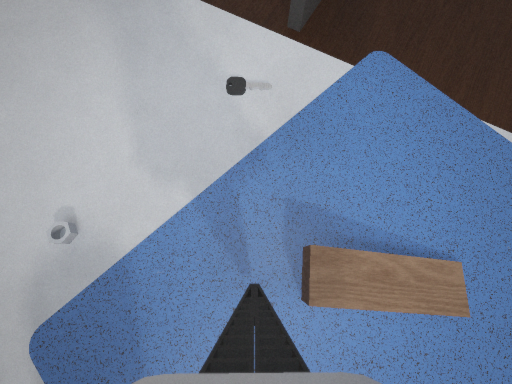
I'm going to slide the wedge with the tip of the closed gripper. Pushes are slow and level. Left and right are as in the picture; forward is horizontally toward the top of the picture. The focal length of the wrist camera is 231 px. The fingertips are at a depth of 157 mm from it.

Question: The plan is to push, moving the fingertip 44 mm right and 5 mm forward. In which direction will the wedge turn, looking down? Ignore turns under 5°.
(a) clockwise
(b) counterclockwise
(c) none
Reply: c
